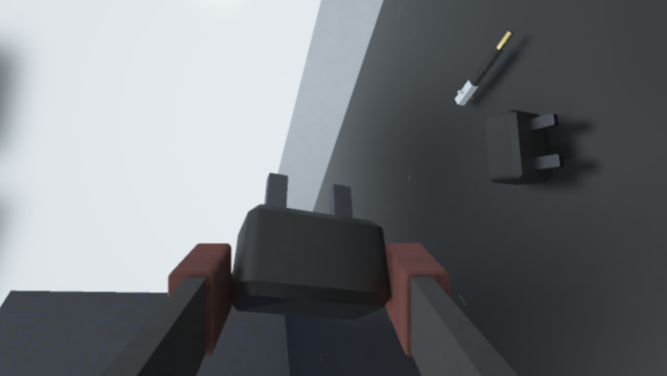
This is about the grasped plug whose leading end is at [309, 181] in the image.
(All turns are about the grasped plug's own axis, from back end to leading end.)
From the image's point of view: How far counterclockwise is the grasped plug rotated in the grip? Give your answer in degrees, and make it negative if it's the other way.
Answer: -18.3
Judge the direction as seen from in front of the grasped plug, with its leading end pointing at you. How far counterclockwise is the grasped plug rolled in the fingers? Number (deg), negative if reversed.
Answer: 18.3
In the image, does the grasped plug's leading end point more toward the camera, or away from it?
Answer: away
